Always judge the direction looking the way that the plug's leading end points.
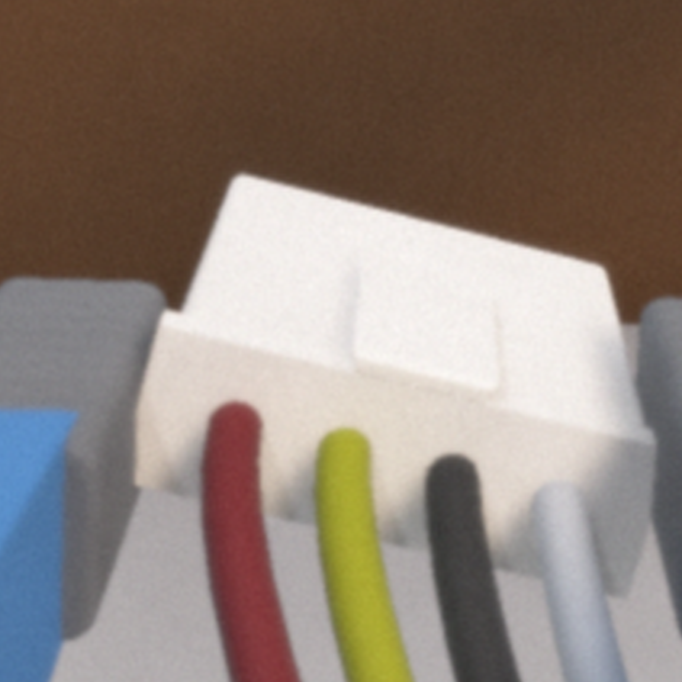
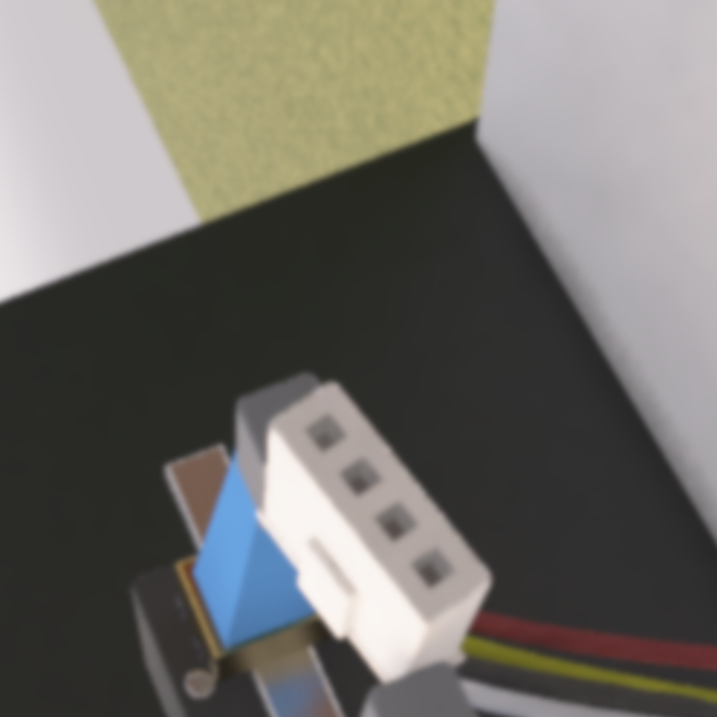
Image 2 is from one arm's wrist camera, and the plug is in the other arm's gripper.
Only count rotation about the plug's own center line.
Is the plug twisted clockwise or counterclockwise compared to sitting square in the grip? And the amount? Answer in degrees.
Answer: Clockwise, 12.8°
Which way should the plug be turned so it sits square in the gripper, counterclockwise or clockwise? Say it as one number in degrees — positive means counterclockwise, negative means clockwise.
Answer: +12.8
